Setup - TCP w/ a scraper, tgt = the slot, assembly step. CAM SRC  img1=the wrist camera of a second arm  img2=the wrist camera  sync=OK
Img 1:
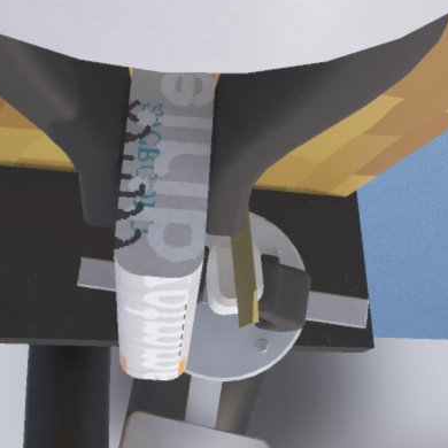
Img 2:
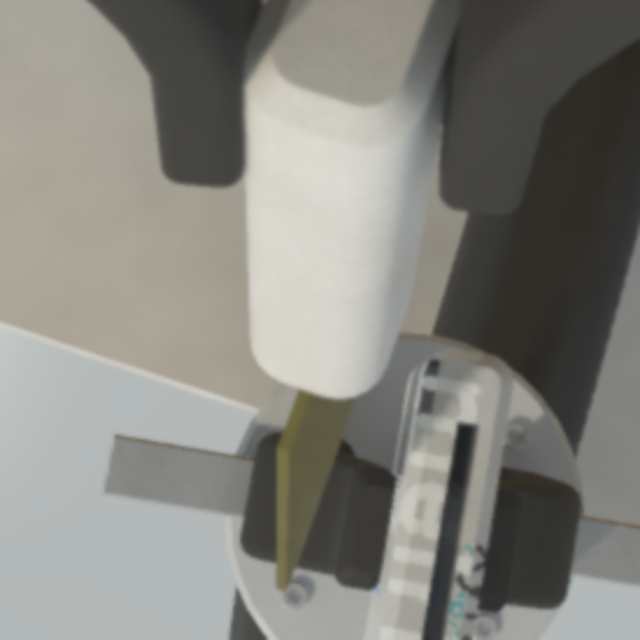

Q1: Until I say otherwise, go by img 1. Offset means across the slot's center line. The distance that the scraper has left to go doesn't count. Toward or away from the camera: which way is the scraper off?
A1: Away from the camera

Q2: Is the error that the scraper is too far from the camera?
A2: Yes

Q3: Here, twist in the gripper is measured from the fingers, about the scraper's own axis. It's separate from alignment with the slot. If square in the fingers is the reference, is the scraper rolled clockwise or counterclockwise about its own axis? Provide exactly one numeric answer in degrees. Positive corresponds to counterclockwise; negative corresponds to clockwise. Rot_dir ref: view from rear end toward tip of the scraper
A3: -14

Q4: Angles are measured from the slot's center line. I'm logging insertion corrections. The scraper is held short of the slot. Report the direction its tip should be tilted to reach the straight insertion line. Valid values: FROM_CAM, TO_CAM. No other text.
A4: FROM_CAM

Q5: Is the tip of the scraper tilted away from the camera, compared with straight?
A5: No

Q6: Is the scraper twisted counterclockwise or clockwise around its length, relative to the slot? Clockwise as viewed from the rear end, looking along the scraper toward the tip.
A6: clockwise

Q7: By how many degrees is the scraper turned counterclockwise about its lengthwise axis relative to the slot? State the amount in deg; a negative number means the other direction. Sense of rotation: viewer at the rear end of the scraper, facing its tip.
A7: -9

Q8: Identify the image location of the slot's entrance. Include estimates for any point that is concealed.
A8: (158, 245)

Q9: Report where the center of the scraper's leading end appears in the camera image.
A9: (250, 246)

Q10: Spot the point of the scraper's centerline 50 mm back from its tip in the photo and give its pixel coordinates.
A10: (239, 267)

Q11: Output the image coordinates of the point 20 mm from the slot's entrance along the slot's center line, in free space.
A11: (156, 282)

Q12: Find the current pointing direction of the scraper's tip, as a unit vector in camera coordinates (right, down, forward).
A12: [0.02, -0.17, -0.99]

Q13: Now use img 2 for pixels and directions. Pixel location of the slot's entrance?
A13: (449, 540)

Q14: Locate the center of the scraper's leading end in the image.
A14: (318, 497)

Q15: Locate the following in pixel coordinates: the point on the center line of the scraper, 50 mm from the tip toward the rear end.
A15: (328, 371)

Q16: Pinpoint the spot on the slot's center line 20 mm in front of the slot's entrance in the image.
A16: (459, 549)

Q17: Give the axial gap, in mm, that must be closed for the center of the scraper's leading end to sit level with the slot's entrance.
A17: 3.3 mm

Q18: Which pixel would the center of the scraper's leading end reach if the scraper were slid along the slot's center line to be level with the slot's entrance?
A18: (318, 496)

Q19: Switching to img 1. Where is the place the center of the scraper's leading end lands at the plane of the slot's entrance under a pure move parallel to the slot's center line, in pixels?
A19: (252, 239)
